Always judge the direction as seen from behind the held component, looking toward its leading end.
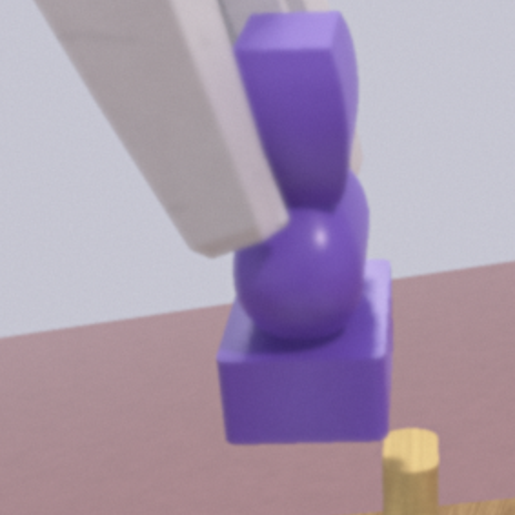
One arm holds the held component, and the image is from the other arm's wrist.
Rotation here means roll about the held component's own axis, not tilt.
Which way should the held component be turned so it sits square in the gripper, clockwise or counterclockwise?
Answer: clockwise

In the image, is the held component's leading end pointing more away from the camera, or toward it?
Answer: away

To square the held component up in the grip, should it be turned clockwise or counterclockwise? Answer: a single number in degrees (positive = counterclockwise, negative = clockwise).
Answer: -9
